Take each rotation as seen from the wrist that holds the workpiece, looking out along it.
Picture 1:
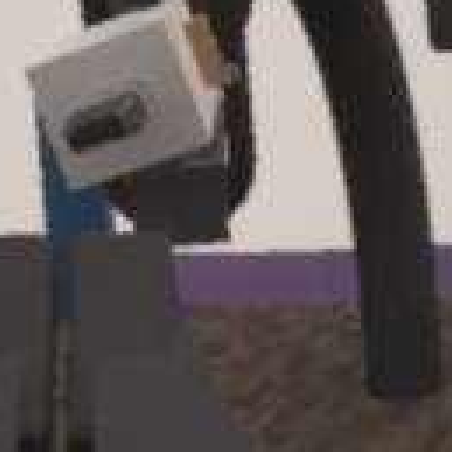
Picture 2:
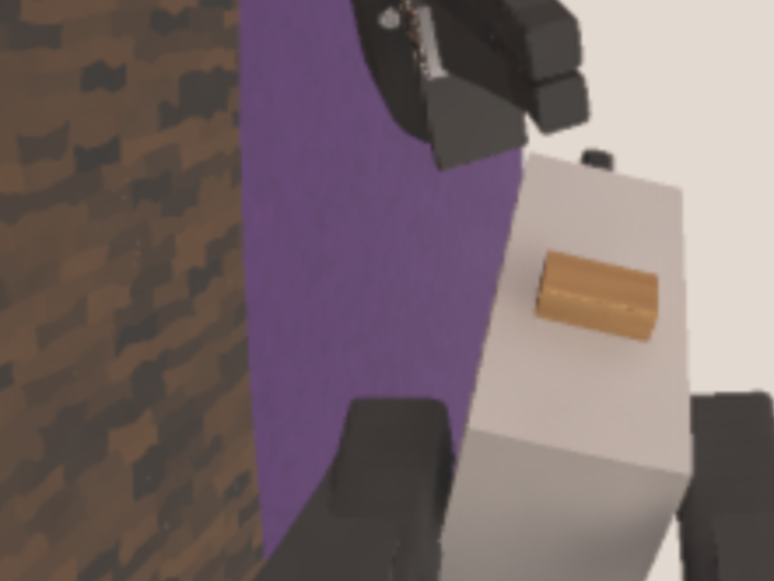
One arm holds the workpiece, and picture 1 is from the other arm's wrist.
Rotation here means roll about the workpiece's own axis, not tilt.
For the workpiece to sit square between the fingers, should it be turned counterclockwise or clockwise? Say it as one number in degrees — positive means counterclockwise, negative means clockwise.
15
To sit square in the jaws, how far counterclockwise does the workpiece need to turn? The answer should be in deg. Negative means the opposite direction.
15
